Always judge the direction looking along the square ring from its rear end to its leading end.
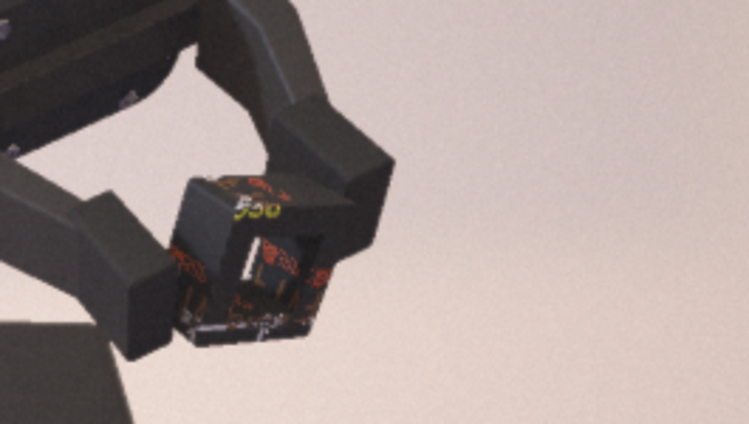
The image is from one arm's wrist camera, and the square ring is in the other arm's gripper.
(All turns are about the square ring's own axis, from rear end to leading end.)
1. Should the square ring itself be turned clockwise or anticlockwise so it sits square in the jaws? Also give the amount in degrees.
Clockwise, 24°
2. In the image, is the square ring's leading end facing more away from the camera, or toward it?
Toward
